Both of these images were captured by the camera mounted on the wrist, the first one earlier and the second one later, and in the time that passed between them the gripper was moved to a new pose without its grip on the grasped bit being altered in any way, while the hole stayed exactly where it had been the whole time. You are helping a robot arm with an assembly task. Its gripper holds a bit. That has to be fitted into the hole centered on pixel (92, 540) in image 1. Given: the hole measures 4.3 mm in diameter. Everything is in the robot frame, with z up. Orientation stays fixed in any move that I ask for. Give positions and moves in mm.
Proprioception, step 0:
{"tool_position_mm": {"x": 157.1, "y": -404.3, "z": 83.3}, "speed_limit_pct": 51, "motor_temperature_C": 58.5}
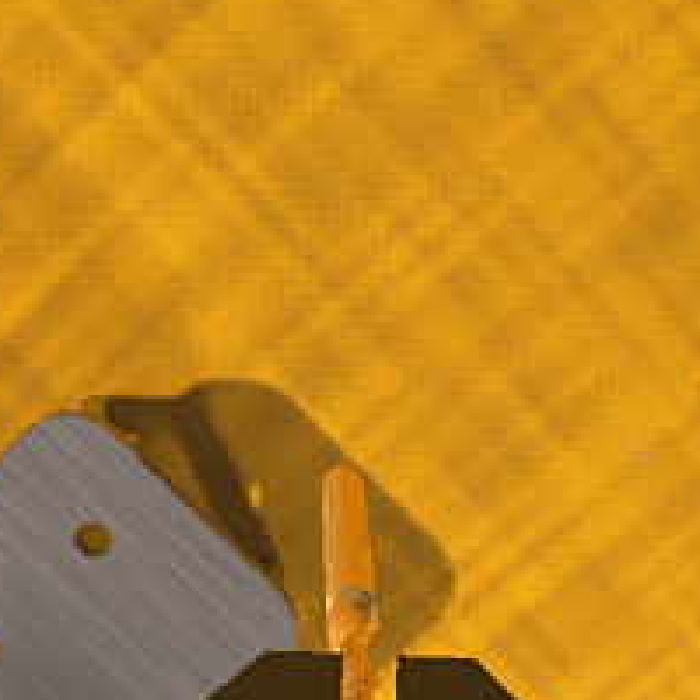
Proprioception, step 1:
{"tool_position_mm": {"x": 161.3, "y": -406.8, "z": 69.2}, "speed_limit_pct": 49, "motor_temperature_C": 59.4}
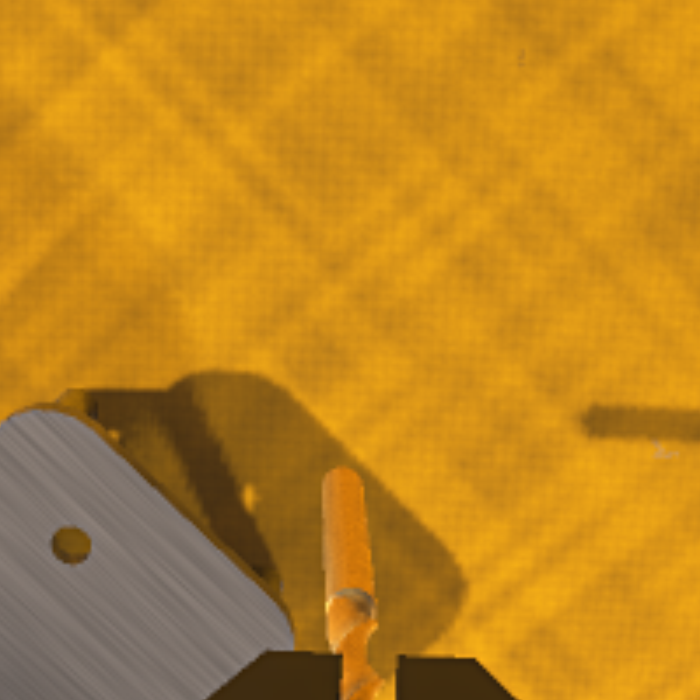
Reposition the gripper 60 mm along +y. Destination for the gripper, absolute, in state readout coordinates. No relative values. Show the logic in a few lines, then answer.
Now at {"x": 161.3, "y": -406.8, "z": 69.2}
Move by {"x": 0.0, "y": 60.0, "z": 0.0}
x: 161.3 + 0.0 = 161.3
y: -406.8 + 60.0 = -346.8
z: 69.2 + 0.0 = 69.2
Answer: {"x": 161.3, "y": -346.8, "z": 69.2}

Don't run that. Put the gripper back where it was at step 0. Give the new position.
{"x": 157.1, "y": -404.3, "z": 83.3}
